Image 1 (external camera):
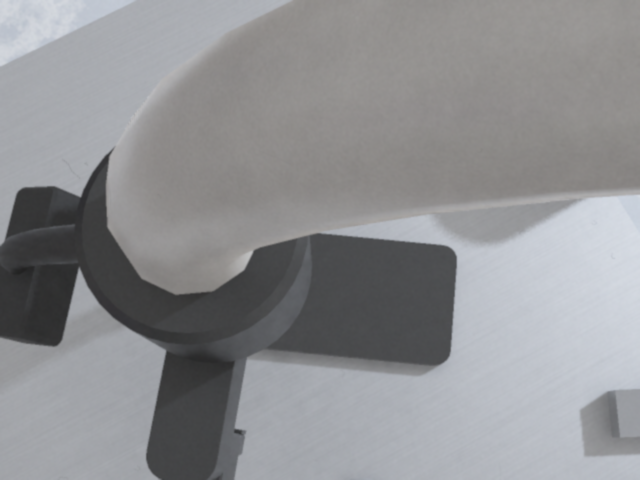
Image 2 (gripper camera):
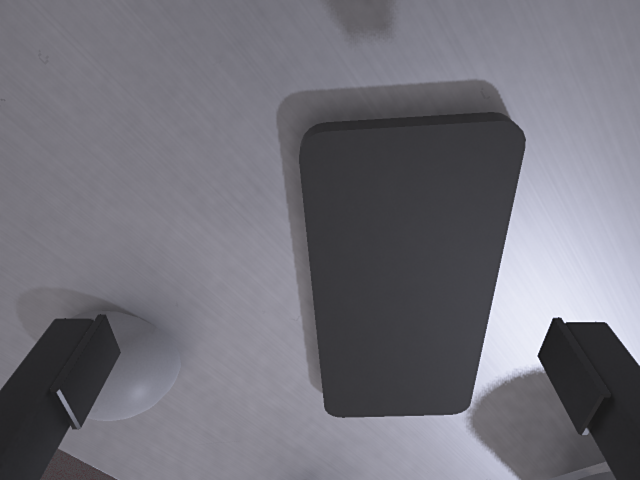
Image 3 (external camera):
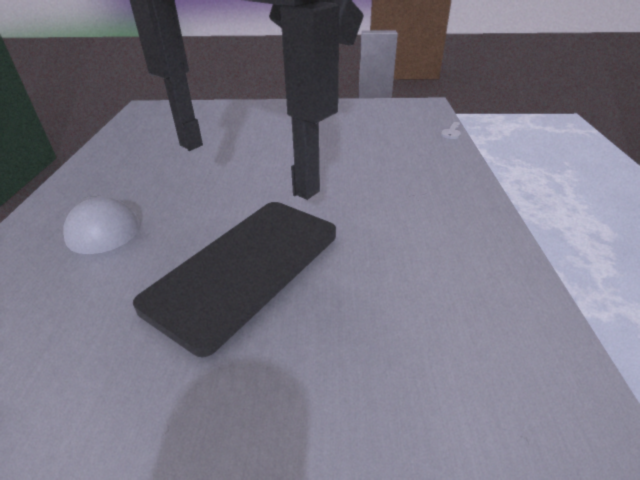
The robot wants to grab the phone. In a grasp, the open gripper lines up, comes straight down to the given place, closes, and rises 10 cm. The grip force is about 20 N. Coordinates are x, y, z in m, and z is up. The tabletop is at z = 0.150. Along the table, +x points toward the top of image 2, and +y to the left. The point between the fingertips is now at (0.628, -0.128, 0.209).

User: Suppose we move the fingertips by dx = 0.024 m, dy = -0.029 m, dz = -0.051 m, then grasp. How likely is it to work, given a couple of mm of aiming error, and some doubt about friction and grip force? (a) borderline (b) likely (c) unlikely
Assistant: a
